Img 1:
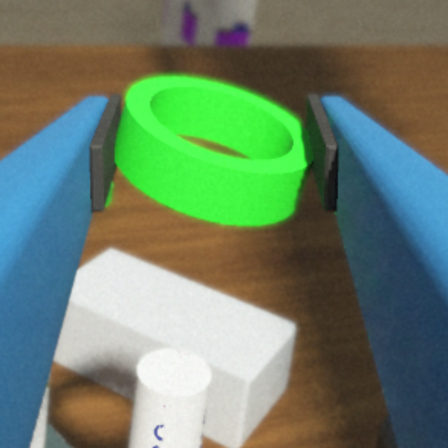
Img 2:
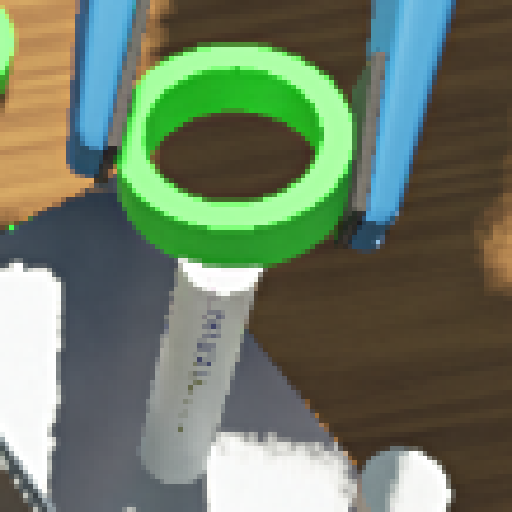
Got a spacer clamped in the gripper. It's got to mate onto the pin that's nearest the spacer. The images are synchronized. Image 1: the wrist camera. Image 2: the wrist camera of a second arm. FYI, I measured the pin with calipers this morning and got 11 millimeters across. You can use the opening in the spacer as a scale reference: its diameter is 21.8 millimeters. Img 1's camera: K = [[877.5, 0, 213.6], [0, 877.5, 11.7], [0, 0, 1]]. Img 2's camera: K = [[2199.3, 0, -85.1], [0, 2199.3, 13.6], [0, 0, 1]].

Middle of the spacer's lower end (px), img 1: [206, 171]
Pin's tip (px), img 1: [174, 371]
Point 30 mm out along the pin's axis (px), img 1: [197, 185]
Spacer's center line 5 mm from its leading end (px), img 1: [215, 141]
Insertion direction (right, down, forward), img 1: [-0.12, 0.97, 0.23]
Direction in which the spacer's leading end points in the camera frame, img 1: [-0.28, 0.92, 0.29]
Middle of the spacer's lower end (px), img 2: [233, 177]
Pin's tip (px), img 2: [221, 257]
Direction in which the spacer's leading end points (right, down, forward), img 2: [0.13, 0.68, 0.72]
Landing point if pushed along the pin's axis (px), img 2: [205, 298]
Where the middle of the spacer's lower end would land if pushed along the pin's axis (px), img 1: [183, 344]

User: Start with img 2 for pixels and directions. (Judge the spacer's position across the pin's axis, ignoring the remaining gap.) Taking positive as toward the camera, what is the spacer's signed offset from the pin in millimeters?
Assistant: +6.9 mm

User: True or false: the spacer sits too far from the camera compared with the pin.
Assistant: False

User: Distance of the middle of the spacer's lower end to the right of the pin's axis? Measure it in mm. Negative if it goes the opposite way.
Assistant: -0.8

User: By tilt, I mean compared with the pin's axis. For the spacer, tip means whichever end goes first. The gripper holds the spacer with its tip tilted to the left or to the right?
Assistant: The tip is tilted to the right.

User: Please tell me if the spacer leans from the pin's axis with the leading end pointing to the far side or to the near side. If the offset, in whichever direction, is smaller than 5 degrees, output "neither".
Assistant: neither

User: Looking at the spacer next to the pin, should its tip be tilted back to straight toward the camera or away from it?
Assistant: Its tip should be tilted back away from the camera.
